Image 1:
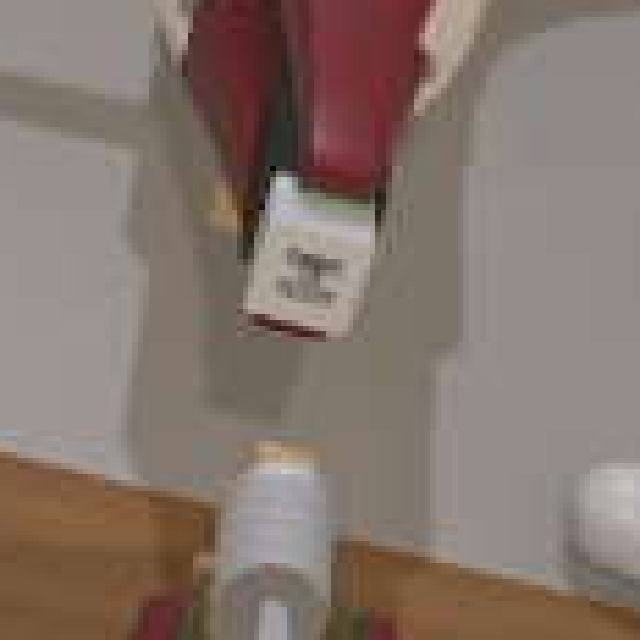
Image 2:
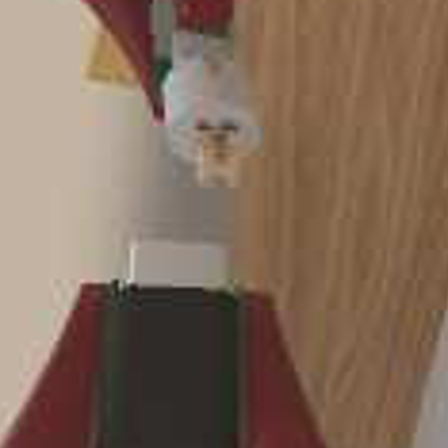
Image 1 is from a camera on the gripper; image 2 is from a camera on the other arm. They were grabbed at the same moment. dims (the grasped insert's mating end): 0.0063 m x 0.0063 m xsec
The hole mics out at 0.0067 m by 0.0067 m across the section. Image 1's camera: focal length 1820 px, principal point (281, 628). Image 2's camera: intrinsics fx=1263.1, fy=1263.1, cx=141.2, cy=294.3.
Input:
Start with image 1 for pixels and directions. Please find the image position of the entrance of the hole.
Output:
(308, 279)

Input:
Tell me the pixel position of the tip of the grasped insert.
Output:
(280, 471)

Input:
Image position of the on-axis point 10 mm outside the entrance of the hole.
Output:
(304, 327)

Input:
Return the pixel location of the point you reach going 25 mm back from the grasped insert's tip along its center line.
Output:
(267, 608)

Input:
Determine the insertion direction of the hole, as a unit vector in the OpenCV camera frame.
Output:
[0.05, -0.69, 0.73]

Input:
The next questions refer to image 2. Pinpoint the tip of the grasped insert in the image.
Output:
(220, 169)

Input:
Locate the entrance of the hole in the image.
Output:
(177, 280)

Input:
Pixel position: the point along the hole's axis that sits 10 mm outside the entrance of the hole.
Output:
(179, 239)

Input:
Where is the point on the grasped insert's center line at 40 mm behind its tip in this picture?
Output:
(199, 49)

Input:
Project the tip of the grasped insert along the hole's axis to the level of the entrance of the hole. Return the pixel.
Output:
(218, 281)

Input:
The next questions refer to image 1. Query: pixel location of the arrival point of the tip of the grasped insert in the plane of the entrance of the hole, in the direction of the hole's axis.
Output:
(293, 318)

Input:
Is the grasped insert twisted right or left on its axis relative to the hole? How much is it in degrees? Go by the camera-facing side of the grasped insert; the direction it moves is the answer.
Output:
0°

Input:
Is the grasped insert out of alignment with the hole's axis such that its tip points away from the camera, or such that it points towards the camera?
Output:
away

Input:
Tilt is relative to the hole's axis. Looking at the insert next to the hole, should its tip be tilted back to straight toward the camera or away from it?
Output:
Its tip should be tilted back toward the camera.

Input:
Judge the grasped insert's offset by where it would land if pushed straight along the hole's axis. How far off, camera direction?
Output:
6 mm too far from the camera.

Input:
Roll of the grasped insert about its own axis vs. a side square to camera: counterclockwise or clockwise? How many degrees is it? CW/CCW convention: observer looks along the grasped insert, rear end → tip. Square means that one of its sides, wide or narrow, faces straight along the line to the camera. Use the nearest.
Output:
Can't tell exactly from this view: somewhere between 30° clockwise and 2° clockwise. I'd look again from closer, or from another side.

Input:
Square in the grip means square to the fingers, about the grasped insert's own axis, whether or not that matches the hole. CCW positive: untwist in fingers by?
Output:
+11°

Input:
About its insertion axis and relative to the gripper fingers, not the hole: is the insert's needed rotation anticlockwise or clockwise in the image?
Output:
anticlockwise

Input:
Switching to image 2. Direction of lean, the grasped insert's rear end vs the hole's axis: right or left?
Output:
left

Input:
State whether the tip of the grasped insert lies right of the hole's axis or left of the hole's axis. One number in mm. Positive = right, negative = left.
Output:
6
